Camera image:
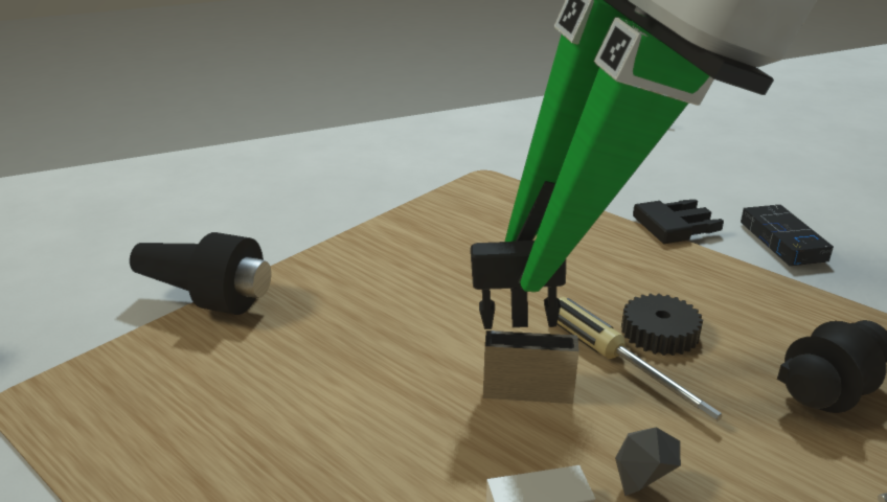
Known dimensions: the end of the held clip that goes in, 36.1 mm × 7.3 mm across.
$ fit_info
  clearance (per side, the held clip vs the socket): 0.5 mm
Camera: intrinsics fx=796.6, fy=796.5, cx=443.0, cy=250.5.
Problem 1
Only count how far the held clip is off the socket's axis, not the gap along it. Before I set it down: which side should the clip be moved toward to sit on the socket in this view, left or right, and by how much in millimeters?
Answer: Right, 5.7 millimeters
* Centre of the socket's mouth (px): (531, 340)
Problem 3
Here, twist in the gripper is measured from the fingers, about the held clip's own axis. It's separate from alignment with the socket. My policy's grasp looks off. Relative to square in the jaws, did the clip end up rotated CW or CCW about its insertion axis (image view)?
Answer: CW
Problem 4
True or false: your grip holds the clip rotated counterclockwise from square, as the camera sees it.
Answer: False
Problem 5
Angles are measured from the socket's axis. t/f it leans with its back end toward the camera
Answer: true
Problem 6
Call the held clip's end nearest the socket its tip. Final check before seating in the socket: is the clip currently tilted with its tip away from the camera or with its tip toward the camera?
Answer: It is tilted with its tip 8° away from the camera.
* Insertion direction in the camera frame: [0.00, 0.87, 0.50]
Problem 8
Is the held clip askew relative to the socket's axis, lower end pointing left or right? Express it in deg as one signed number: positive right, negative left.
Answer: 4
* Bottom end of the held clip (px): (519, 322)
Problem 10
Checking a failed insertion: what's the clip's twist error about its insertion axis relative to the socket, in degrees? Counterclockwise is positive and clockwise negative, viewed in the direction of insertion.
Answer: 3°
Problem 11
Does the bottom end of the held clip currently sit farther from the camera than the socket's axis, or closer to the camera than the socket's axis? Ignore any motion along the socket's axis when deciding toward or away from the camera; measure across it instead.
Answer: Farther
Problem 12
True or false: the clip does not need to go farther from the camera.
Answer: True
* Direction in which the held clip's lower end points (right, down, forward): [0.08, 0.79, 0.61]
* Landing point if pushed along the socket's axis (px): (519, 326)
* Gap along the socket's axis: 1.8 mm
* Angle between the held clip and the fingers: 27°
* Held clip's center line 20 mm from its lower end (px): (519, 289)
